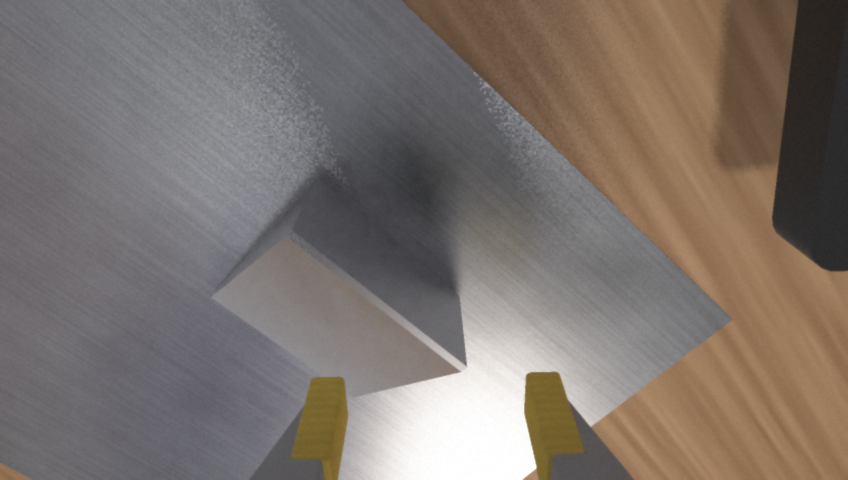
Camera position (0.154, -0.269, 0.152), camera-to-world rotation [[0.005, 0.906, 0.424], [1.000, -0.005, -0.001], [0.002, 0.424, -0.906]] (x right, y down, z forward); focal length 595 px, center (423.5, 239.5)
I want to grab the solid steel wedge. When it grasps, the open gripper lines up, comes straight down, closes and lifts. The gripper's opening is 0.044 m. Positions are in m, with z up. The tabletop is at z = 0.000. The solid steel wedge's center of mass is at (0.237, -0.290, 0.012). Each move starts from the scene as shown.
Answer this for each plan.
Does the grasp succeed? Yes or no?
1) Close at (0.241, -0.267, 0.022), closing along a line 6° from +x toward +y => No
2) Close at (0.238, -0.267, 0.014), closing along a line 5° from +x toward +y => No
